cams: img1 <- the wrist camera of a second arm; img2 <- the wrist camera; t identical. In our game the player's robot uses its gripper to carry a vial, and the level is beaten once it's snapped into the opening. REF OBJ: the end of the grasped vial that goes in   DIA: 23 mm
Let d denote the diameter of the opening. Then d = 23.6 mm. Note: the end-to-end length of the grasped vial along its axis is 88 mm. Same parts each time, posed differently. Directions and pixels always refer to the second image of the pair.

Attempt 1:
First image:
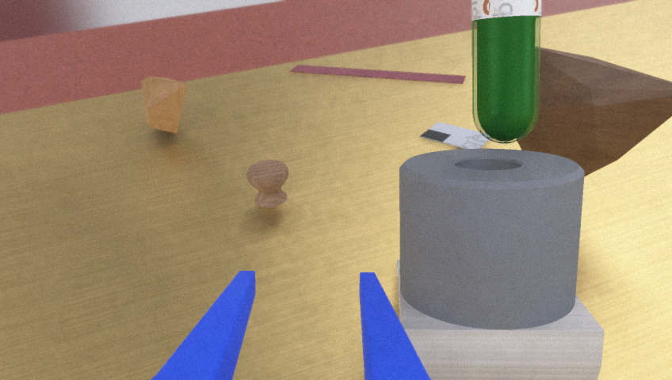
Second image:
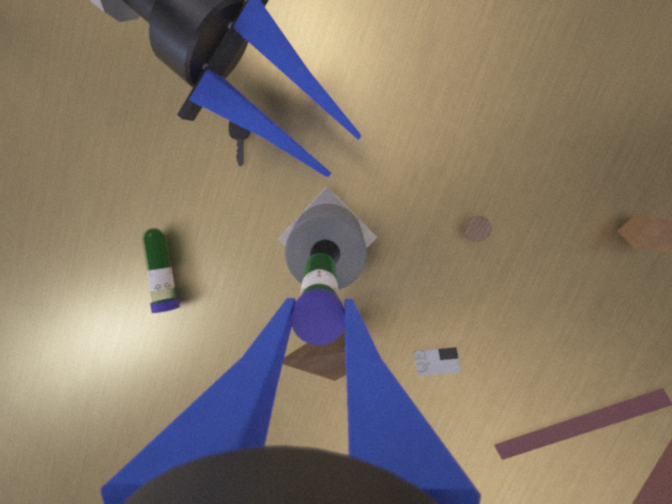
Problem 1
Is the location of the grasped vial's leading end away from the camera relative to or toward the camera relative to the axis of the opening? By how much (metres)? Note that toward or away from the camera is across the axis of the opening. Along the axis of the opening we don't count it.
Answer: away, 0.005 m

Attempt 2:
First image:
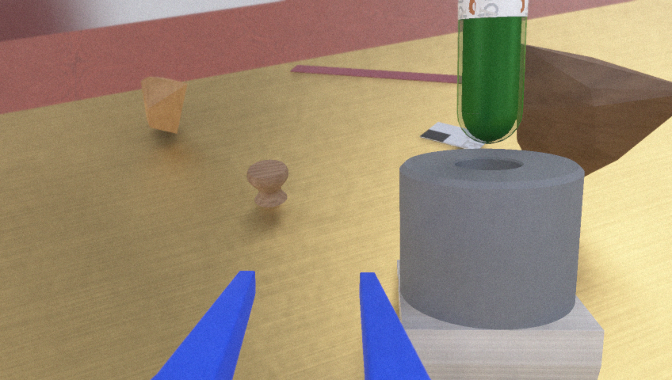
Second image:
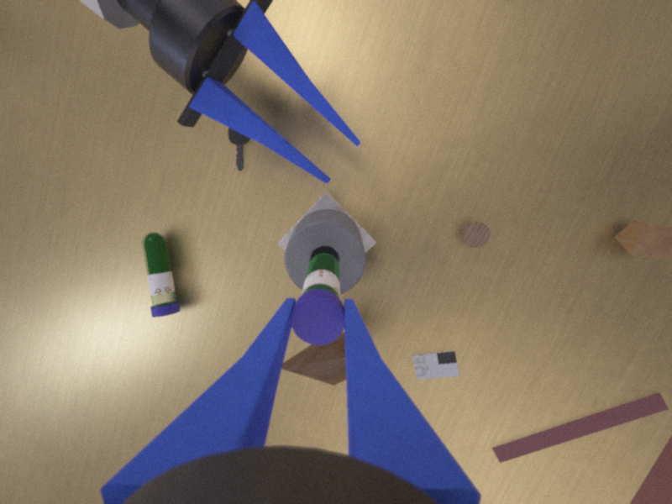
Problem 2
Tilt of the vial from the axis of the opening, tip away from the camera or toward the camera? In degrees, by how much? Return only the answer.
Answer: 0°
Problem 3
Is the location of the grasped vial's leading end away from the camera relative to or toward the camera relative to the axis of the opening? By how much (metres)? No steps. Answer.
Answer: 0.000 m

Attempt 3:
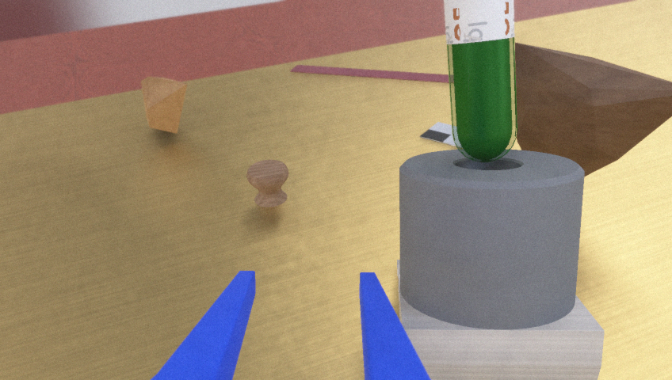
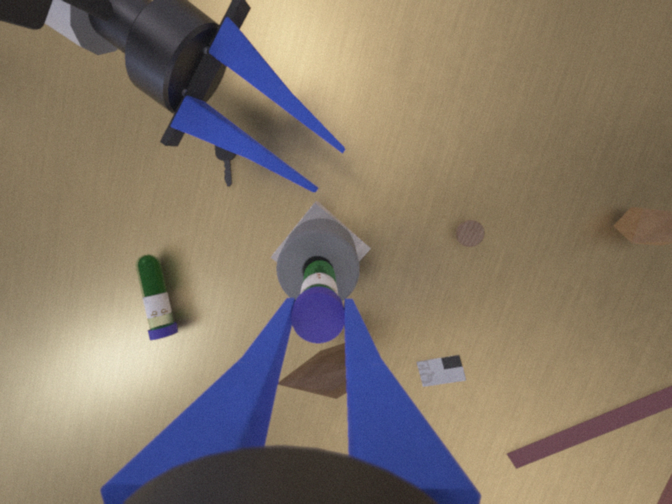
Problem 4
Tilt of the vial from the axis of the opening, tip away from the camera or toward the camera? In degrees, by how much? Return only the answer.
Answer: away, 4°
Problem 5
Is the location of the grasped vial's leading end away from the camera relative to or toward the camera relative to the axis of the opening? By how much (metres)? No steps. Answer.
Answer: away, 0.001 m

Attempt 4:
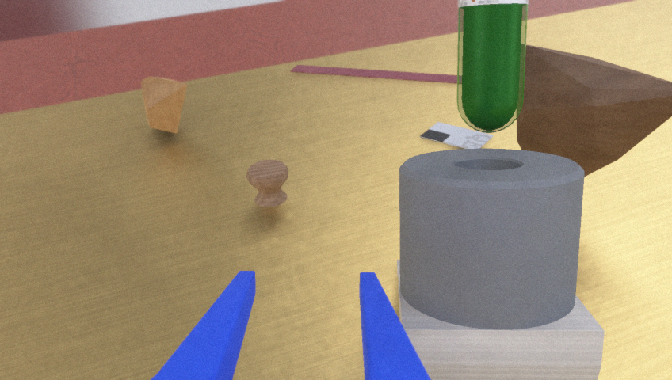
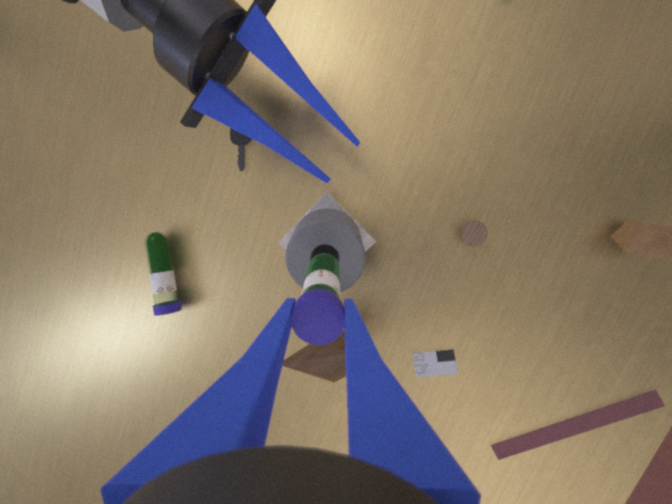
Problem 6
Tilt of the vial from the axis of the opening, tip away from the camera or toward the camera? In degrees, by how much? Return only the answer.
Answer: 0°
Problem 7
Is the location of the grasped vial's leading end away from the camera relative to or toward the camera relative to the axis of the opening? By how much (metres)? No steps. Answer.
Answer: 0.000 m

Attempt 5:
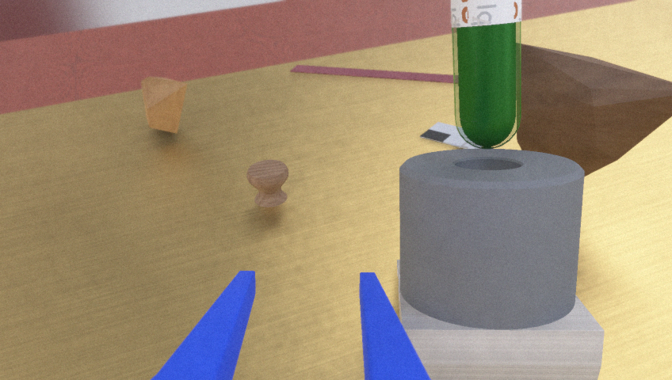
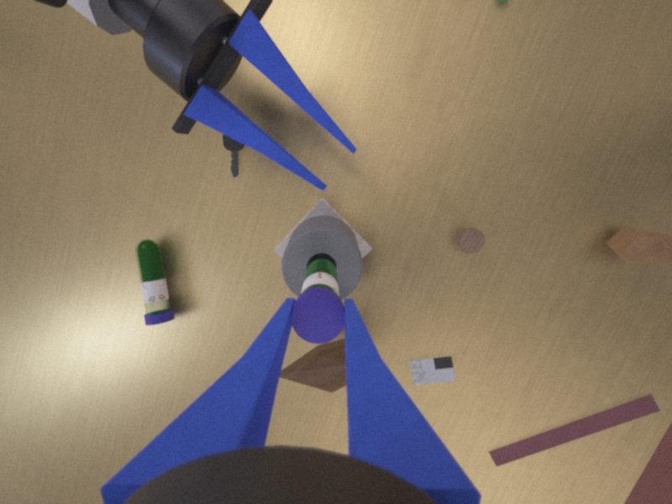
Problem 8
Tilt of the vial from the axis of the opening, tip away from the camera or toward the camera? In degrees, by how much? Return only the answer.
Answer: away, 4°
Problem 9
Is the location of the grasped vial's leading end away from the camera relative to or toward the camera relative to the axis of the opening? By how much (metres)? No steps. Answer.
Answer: 0.000 m

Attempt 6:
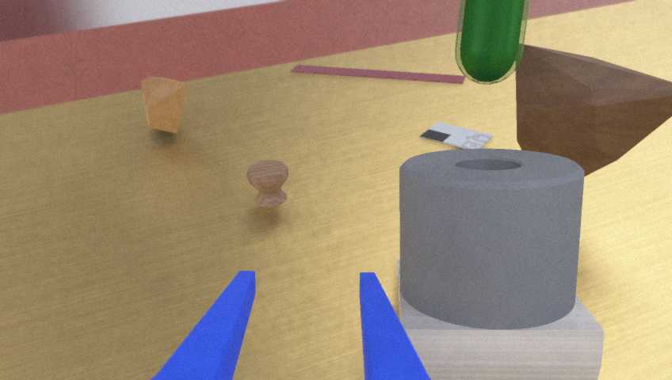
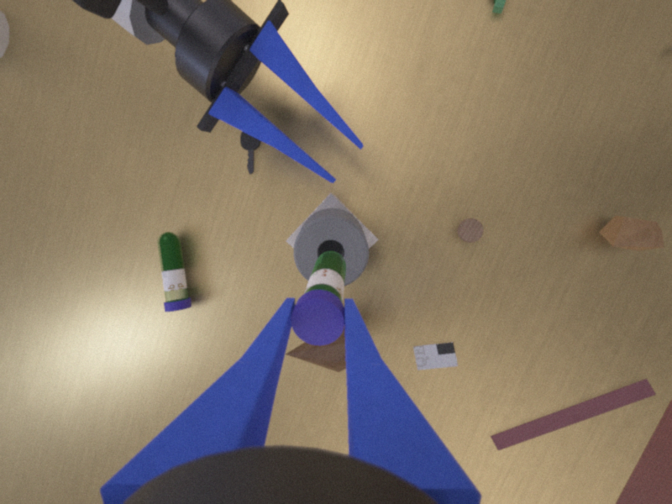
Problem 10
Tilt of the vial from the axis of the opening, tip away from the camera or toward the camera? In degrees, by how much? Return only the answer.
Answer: toward, 4°
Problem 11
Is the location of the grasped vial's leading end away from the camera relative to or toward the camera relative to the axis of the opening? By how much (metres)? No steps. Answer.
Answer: toward, 0.002 m
